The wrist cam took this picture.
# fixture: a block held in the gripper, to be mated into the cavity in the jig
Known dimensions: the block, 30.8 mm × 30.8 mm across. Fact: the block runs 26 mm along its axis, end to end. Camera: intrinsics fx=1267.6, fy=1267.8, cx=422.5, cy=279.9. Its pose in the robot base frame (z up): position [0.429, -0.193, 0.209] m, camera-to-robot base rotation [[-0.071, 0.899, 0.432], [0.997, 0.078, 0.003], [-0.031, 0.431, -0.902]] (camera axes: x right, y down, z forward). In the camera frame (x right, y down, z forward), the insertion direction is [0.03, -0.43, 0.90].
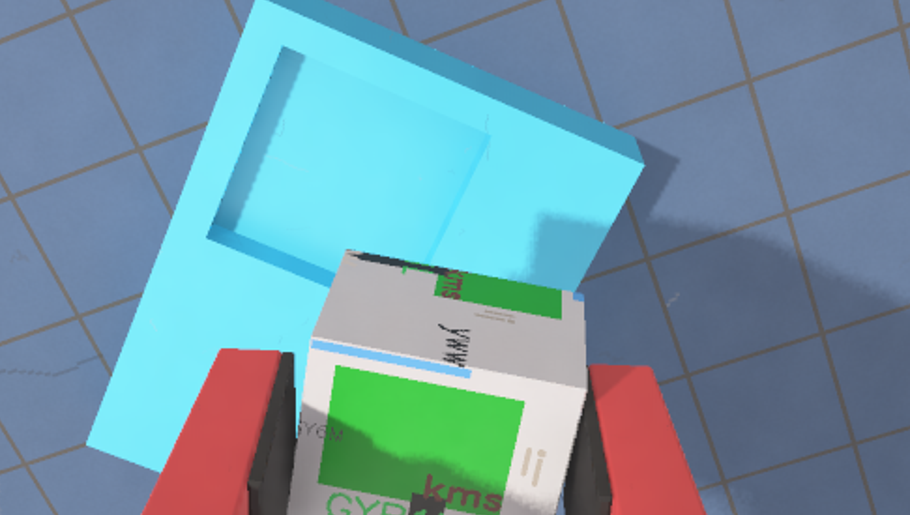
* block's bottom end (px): (444, 374)
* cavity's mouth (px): (345, 188)
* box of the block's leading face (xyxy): [316, 248, 583, 493]
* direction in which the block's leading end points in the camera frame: [0.10, -0.40, 0.91]
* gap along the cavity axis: 48 mm
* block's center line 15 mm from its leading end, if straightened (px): (442, 436)
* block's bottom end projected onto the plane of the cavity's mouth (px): (448, 230)
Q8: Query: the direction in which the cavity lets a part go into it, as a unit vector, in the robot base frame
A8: [0.00, 0.00, -1.00]
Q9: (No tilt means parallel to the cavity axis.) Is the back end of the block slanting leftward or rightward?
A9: It slants leftward.
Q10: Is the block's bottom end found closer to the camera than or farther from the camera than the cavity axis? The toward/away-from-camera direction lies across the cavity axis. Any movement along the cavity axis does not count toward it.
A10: farther
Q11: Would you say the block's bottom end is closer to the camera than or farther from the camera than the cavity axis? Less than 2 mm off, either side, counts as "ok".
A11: farther
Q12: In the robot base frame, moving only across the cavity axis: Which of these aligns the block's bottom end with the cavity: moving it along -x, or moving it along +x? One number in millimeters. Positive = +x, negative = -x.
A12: -6
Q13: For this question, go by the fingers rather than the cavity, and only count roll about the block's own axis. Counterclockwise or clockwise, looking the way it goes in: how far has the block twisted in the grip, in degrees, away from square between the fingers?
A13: clockwise, 7 degrees
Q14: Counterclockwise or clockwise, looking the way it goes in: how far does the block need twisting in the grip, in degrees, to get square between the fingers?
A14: counterclockwise, 7 degrees
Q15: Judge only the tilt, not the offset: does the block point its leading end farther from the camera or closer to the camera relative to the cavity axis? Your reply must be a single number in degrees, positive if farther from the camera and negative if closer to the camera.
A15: 1
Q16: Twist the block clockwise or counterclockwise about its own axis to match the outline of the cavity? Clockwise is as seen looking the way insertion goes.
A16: clockwise
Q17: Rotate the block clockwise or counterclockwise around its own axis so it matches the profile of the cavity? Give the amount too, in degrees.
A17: 14 degrees clockwise
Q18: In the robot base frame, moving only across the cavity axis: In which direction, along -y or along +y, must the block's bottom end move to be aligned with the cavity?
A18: -y
